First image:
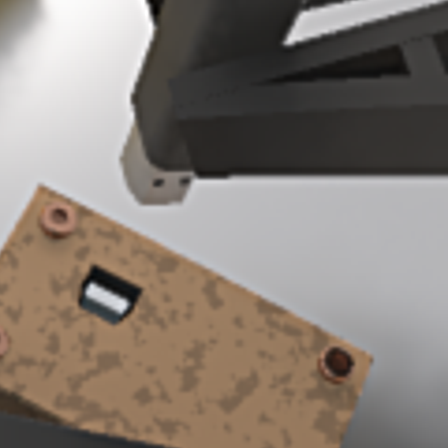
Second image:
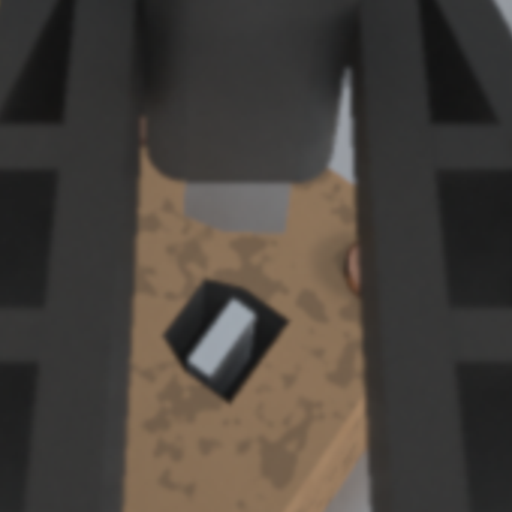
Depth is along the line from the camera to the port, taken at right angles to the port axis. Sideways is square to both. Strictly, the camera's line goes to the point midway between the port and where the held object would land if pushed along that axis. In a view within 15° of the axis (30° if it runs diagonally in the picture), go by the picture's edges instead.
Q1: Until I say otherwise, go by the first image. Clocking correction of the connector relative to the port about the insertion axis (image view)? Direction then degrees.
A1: CW 36 deg
